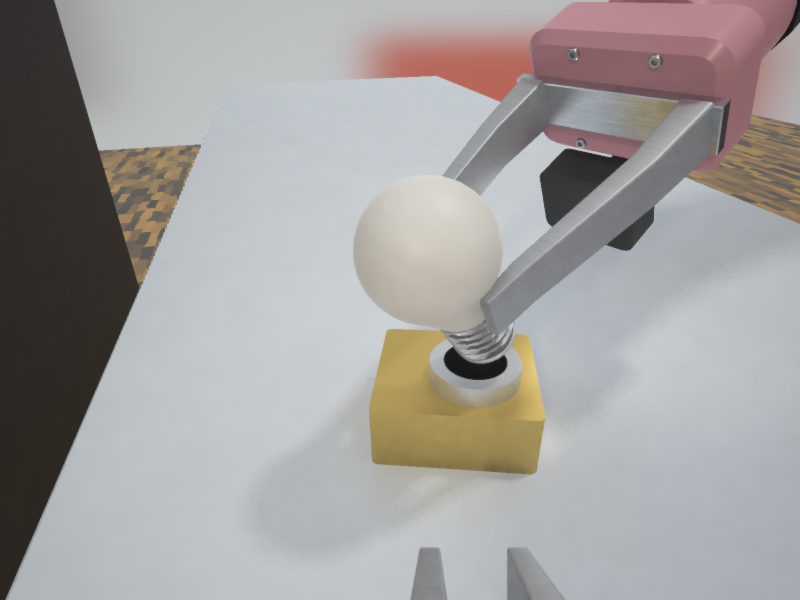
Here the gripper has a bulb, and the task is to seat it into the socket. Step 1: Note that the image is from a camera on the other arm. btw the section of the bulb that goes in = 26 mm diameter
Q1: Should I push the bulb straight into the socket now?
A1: No. Swing the bulb's top 22° to the right and 27° away from the viewer, pivoting on its lower end. Shift the bulb 4 mm to the left and 4 mm away from the viewer. Then slide it straight in.
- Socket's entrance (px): [475, 360]
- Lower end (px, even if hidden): [485, 336]
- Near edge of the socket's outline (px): [473, 379]
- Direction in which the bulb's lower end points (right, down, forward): [0.45, 0.55, 0.71]
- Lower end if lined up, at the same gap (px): [477, 330]
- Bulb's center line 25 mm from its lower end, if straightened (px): [490, 281]
